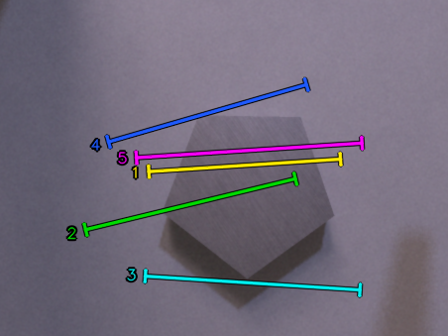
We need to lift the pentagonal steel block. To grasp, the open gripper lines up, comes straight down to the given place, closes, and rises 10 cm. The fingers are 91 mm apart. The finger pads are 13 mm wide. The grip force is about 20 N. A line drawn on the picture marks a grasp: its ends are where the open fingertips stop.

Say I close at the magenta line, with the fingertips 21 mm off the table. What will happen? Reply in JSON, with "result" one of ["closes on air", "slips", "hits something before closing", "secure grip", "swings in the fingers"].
{"result": "closes on air"}
